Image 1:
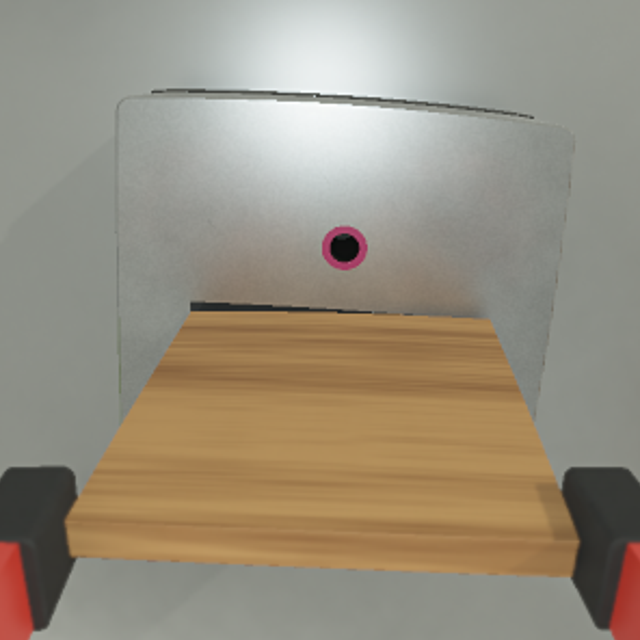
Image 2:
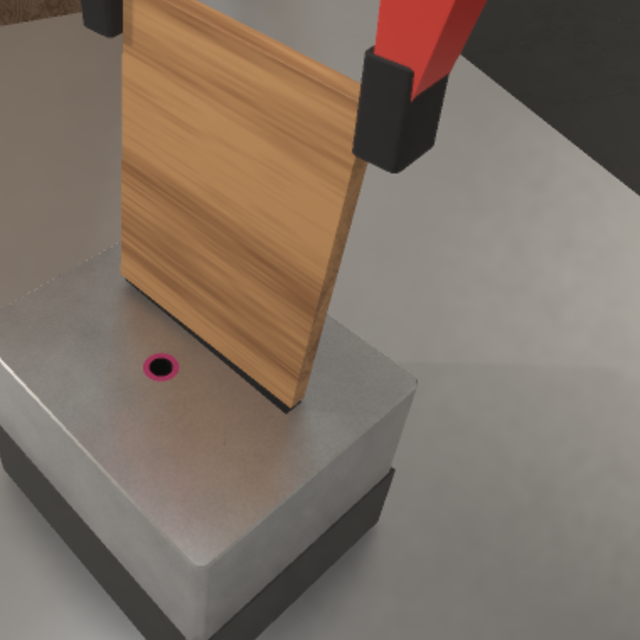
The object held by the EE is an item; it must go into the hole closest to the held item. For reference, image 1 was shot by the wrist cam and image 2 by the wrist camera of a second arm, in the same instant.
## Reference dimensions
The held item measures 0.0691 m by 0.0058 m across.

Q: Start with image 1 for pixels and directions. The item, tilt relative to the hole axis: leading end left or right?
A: Right
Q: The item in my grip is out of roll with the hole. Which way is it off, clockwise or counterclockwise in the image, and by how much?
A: Counterclockwise, by 3°.
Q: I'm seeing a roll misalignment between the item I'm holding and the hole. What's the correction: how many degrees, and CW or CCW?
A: 3° CW
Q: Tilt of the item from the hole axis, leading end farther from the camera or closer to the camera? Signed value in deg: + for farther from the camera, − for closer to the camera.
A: -2
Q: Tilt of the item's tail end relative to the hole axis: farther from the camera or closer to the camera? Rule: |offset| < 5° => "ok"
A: ok
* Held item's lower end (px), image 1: (339, 324)
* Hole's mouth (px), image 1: (339, 322)
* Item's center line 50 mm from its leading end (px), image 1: (332, 410)
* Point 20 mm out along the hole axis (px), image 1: (340, 348)
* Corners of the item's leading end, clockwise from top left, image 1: (191, 310), (489, 319), (487, 342), (192, 334)
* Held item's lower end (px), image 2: (206, 331)
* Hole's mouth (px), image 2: (206, 336)
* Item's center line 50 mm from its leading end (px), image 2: (222, 200)
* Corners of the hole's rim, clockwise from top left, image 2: (124, 279), (139, 269), (301, 401), (286, 414)
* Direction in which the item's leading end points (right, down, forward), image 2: [-0.05, 0.71, 0.70]
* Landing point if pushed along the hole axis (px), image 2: (206, 335)
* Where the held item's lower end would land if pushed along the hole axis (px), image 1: (339, 322)
